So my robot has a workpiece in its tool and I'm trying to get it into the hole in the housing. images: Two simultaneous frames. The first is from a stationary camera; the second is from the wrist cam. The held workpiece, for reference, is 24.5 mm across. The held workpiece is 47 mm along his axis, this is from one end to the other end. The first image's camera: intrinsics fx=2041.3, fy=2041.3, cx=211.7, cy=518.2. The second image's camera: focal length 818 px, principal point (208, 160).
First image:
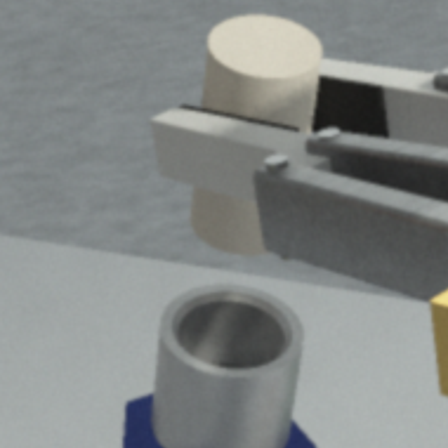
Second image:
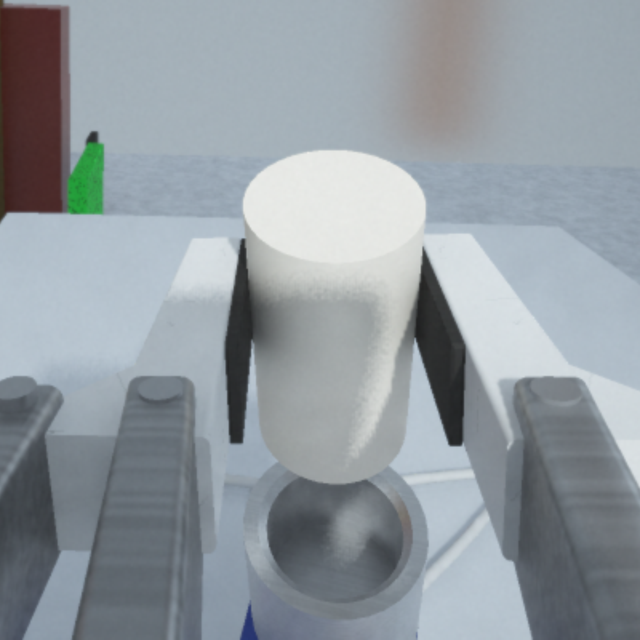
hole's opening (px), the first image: (232, 329)
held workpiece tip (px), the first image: (243, 222)
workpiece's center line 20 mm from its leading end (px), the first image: (252, 150)
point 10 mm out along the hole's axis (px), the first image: (236, 297)
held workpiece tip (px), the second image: (331, 418)
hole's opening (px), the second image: (334, 525)
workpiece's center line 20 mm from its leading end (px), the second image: (332, 336)
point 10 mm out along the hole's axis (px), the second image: (334, 494)
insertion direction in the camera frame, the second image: [0.08, 0.81, 0.57]
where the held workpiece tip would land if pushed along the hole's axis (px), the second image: (331, 524)
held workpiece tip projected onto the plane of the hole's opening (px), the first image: (230, 330)
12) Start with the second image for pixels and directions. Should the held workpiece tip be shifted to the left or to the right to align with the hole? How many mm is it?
0.6 mm right
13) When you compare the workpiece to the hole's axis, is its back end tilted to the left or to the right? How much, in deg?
0°
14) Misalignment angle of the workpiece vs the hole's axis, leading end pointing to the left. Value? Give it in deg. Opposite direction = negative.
0
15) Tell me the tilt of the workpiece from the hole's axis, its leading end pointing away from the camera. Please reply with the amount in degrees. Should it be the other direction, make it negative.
0
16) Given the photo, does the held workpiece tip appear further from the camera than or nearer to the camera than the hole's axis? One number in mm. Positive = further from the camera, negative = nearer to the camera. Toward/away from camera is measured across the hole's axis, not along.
0.1
